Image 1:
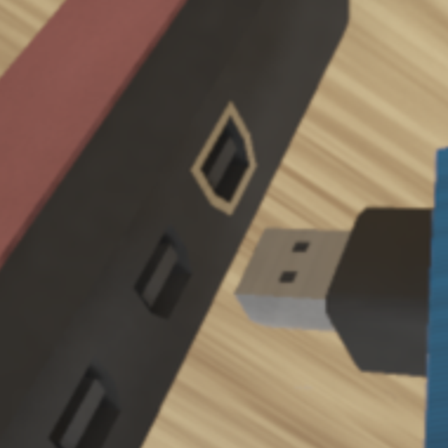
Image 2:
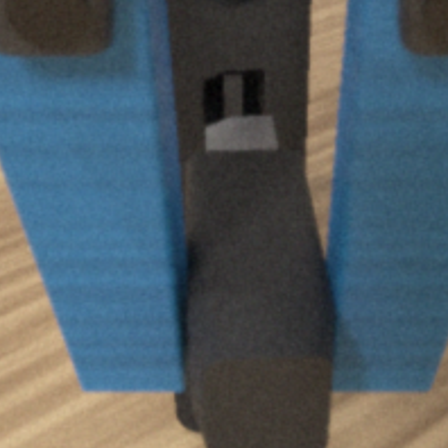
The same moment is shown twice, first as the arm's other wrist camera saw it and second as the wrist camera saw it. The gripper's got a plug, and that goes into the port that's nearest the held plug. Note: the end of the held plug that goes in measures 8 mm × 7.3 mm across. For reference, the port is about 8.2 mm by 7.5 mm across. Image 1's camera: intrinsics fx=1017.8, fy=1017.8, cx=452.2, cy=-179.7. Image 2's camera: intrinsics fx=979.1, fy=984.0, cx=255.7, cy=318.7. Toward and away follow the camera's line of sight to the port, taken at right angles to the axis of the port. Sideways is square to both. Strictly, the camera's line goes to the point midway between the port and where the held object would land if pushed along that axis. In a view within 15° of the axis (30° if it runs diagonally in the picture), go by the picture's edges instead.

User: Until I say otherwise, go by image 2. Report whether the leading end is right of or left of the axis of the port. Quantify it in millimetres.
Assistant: 0.0 mm
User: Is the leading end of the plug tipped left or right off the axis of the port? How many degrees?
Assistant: 0°
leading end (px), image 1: (261, 281)
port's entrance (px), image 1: (166, 275)
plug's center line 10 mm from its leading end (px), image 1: (343, 286)
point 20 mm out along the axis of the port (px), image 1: (322, 284)
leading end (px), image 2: (239, 149)
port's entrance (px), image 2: (233, 102)
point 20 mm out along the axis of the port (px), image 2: (242, 182)
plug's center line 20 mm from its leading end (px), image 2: (249, 245)
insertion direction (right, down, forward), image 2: [-0.06, -0.60, 0.80]
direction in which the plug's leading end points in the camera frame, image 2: [-0.06, -0.60, 0.80]
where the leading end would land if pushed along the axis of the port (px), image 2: (233, 102)
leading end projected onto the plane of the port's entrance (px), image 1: (166, 276)
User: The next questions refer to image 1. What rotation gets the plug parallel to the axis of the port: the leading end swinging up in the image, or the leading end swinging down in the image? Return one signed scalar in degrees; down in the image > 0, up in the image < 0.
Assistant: 0
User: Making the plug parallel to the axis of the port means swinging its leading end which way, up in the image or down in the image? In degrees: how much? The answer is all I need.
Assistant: 0°
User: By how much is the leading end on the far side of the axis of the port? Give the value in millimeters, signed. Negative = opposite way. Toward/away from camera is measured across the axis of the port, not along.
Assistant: 0.0
